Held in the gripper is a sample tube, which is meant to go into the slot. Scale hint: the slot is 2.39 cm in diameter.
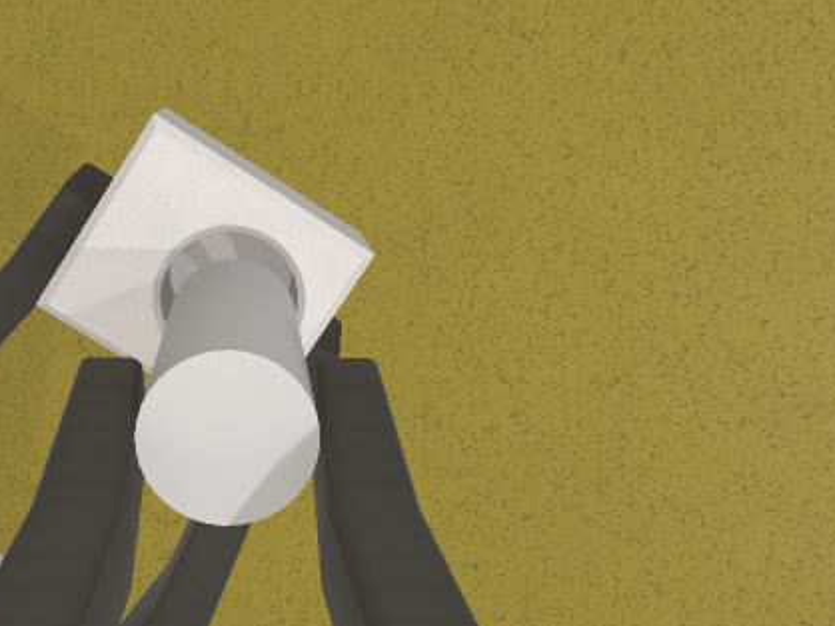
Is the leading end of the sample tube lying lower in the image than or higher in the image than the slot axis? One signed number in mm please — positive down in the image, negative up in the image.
2
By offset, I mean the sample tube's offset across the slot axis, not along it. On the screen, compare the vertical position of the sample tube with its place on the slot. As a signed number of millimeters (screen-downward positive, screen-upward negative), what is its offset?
+2 mm
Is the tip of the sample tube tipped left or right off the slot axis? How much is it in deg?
0 degrees
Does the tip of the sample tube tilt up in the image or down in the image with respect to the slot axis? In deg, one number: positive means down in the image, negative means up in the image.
0
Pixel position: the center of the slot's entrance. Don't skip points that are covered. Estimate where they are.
(229, 300)
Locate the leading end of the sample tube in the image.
(233, 319)
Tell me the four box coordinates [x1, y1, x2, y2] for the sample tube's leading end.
[177, 264, 289, 372]
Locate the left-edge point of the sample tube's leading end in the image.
(177, 319)
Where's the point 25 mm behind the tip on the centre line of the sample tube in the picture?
(231, 364)
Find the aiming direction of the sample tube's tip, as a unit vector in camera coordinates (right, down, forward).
[-0.01, -0.18, 0.98]
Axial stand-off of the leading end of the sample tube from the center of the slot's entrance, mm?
Can't tell exactly from nearly end-on: probably 0 to 10 mm. A side view would help.
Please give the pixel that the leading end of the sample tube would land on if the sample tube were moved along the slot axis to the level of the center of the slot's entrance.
(233, 310)
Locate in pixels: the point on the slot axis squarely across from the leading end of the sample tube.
(228, 308)
